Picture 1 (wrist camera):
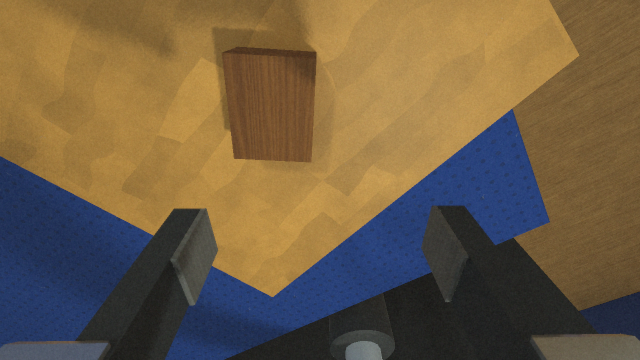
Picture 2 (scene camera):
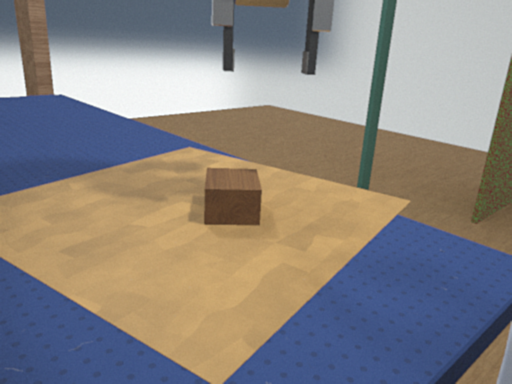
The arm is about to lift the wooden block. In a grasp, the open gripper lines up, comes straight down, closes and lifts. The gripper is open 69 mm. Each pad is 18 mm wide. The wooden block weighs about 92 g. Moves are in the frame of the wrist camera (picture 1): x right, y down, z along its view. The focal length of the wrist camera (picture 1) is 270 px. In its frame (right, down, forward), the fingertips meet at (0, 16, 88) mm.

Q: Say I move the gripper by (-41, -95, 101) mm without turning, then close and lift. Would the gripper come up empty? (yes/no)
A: yes

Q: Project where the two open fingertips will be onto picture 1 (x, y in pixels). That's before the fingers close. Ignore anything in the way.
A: (211, 67) and (309, 66)

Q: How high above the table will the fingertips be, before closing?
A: 13 mm
